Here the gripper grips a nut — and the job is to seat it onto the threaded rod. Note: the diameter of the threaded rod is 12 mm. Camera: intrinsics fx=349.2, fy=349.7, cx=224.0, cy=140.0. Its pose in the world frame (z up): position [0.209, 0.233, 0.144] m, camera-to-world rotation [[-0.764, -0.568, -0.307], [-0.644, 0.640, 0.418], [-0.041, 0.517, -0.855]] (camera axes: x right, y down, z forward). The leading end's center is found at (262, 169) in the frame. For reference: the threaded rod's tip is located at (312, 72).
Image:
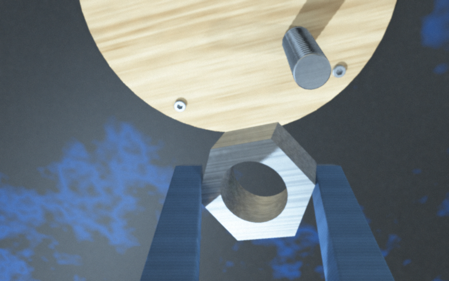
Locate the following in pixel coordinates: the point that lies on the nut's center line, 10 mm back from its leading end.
(253, 192)
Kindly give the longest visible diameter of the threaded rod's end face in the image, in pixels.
39
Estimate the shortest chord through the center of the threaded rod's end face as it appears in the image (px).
34
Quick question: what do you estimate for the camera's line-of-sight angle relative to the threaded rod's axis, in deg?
23
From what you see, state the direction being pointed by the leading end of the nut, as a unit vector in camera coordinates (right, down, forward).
[0.27, -0.34, 0.90]
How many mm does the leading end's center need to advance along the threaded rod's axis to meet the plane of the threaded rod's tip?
44.5 mm
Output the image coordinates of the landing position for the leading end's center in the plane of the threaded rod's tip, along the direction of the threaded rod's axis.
(255, 87)
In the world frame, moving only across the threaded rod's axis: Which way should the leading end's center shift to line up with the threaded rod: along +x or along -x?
-x
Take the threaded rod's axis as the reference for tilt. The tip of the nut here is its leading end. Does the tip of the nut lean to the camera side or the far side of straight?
It leans to the far side, by 14°.
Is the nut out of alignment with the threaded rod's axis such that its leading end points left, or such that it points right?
Right
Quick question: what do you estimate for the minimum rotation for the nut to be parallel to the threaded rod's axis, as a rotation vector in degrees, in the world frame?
[0, -17, 0]
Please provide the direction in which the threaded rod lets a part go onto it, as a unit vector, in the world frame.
[0.00, 0.00, -1.00]
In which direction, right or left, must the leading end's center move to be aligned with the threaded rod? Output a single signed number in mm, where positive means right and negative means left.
18.0
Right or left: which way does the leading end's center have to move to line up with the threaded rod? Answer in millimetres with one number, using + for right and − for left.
18.0
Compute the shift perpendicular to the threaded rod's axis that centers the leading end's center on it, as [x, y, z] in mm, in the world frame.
[-10.0, -15.0, 0.0]
